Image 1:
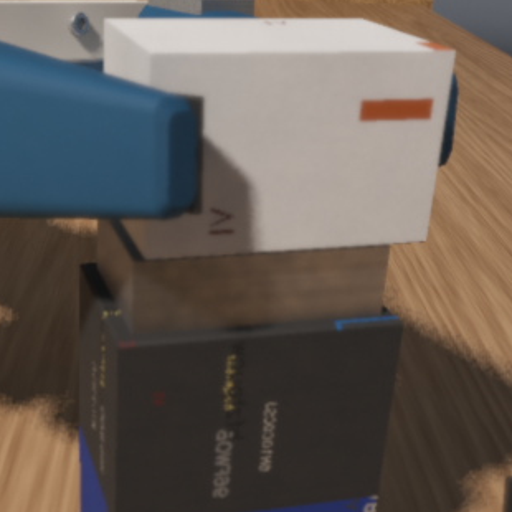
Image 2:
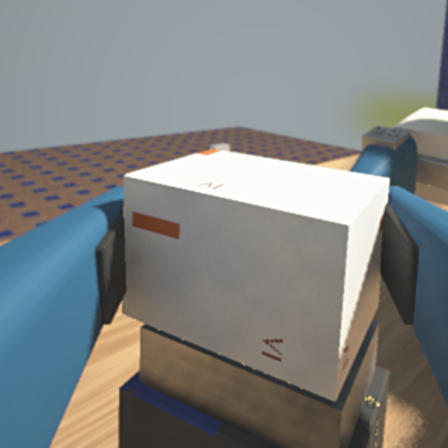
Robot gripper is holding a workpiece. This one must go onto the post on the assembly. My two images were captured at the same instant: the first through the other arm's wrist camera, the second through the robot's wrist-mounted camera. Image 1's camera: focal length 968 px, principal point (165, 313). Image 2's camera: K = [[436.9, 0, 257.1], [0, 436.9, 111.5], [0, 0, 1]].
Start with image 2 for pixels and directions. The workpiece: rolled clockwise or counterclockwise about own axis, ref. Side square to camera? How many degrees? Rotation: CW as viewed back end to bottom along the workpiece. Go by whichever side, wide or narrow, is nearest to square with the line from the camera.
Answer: 26 degrees clockwise
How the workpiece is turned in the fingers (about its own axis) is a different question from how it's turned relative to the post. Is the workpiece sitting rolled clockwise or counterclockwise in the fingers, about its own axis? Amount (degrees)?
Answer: 27 degrees clockwise
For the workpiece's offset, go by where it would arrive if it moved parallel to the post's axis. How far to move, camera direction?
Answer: 2.2 mm toward the camera.
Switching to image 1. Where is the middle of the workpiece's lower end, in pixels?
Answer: (255, 217)
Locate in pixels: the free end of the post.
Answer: (237, 223)
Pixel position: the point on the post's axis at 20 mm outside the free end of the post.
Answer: (245, 101)
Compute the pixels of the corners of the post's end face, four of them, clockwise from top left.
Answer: (97, 202), (321, 192), (390, 246), (133, 262)
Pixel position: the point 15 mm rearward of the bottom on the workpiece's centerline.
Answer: (262, 126)
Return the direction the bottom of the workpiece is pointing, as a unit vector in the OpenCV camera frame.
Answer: [-0.03, 0.91, 0.42]
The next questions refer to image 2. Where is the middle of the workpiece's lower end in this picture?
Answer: (255, 311)
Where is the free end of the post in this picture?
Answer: (263, 323)
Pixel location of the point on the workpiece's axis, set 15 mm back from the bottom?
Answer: (258, 243)
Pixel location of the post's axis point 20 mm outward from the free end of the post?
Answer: (269, 231)
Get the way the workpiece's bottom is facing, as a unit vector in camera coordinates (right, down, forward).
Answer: [-0.05, 0.99, 0.12]
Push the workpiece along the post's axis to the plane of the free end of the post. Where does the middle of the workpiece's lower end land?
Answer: (254, 317)
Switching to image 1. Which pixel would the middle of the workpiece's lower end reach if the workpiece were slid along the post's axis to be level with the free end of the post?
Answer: (255, 225)
